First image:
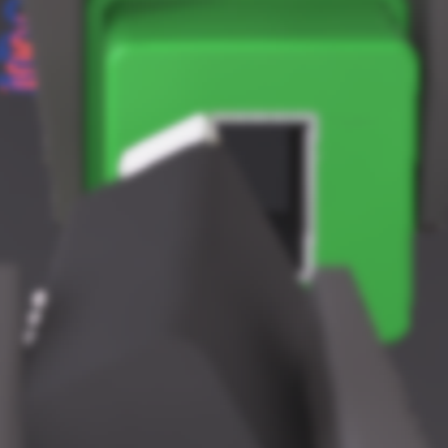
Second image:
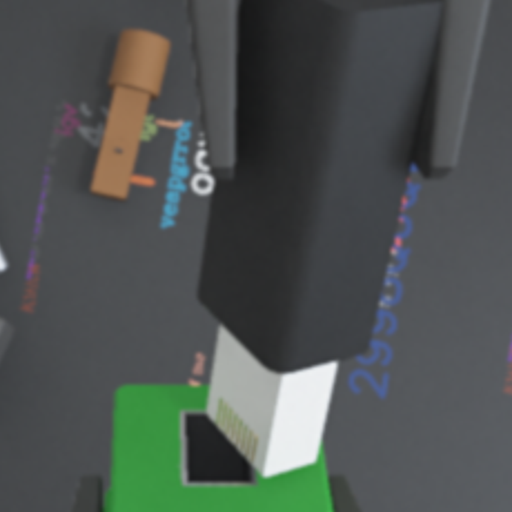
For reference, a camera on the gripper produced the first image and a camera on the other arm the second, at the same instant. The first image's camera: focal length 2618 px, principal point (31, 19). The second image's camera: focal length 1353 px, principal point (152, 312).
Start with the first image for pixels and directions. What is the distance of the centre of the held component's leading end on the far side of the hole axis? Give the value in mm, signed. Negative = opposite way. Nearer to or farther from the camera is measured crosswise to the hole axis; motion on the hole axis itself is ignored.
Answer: -1.3

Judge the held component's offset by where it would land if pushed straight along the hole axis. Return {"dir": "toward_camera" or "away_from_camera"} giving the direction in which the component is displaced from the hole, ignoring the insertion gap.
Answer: {"dir": "toward_camera"}

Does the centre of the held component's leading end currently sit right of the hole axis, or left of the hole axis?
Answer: left

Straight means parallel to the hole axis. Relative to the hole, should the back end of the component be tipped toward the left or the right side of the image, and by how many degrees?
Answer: Toward the right side, 6 degrees

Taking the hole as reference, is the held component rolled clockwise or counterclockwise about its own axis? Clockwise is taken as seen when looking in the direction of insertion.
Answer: counterclockwise

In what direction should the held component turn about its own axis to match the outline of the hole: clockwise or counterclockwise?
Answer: clockwise
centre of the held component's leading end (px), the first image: (202, 199)
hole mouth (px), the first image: (261, 197)
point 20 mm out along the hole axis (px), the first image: (284, 288)
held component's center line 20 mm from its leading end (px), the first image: (189, 291)
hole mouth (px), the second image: (217, 446)
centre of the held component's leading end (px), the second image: (259, 438)
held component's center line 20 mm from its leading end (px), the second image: (288, 283)
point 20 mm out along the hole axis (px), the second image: (222, 293)
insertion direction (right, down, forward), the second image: [0.00, 0.83, 0.55]
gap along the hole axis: 1.4 mm
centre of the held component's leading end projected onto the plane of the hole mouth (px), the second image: (258, 448)
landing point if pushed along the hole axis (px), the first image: (201, 193)
